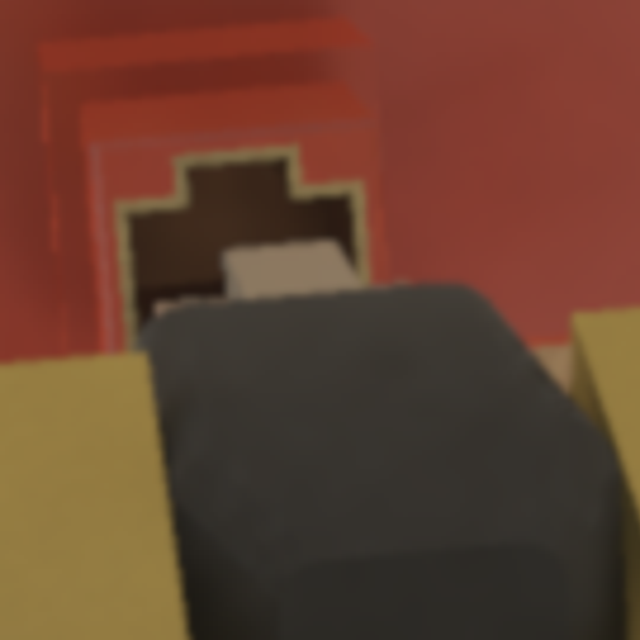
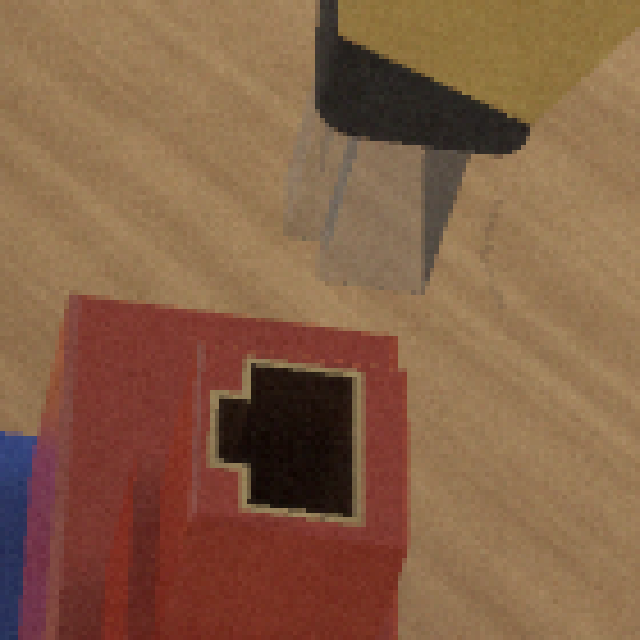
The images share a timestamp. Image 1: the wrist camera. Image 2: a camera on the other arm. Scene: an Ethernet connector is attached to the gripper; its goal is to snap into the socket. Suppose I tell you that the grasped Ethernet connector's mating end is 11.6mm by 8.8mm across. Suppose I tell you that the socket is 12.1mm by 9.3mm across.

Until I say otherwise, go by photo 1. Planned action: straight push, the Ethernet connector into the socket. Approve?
Yes. It's lined up and straight, so slide it straight in.
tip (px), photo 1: [287, 361]
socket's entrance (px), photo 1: [244, 267]
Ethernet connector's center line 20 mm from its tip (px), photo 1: [337, 470]
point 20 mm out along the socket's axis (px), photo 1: [281, 346]
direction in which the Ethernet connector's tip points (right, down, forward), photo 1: [-0.05, -0.19, 0.98]
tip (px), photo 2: [370, 221]
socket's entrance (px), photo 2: [302, 440]
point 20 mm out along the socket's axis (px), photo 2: [359, 250]
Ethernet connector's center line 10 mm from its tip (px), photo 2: [402, 115]
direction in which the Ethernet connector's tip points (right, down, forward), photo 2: [-0.11, 0.66, 0.74]
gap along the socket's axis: 23 mm
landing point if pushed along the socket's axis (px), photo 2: [303, 440]
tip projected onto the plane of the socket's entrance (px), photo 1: [244, 269]
